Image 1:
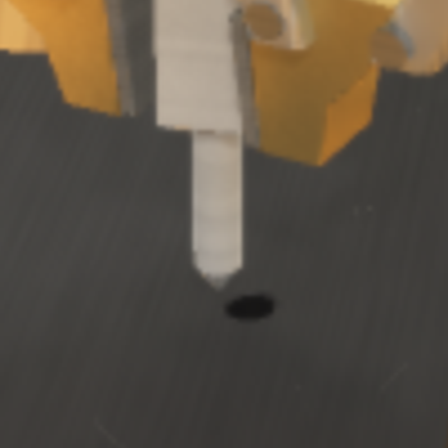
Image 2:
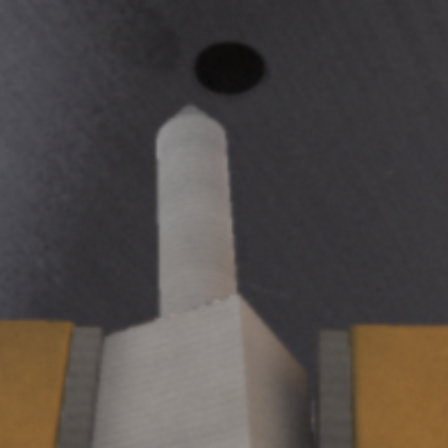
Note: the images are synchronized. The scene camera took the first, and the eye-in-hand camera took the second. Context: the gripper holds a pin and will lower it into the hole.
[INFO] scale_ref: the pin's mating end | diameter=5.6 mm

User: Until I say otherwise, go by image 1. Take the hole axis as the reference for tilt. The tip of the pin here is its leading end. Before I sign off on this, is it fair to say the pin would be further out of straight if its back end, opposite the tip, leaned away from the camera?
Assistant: No
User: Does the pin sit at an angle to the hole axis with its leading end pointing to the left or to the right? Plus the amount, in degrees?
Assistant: 4.2° left
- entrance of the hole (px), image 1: (250, 305)
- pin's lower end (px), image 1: (218, 285)
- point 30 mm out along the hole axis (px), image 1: (229, 78)
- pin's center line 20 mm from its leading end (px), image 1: (216, 139)
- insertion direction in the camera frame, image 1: [-0.02, 0.82, 0.57]
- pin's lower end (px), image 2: (190, 110)
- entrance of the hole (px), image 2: (228, 72)
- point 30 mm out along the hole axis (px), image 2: (212, 381)
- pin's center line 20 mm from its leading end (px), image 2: (198, 304)
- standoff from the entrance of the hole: 2.8 mm
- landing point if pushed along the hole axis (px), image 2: (191, 87)
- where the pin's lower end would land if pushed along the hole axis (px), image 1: (220, 305)
